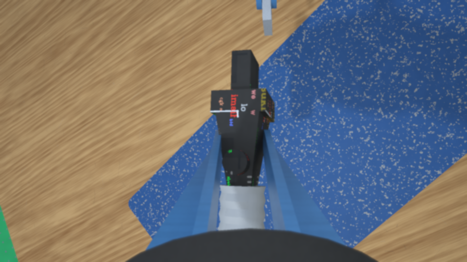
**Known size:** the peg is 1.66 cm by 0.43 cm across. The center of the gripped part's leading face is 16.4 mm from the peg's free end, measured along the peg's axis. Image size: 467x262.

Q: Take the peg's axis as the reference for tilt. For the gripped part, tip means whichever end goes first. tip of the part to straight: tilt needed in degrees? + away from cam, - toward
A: +3°
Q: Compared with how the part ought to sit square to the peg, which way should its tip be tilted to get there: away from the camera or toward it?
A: Away from the camera
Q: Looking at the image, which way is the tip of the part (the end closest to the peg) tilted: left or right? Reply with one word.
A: right
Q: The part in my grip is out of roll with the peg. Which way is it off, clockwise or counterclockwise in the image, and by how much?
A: Counterclockwise, by 6°.
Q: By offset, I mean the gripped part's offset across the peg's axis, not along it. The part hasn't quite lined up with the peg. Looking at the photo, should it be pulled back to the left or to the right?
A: It should be pulled back to the right.
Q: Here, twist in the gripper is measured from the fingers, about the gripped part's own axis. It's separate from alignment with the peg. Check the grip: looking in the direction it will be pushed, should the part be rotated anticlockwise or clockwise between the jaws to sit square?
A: It should be rotated clockwise between the jaws.
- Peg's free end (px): [267, 28]
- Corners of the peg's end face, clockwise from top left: [262, 20], [271, 19], [272, 35], [264, 35]
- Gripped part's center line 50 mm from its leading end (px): [243, 154]
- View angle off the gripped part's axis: 69°
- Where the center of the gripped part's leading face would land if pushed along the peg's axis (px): [245, 28]
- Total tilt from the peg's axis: 4°
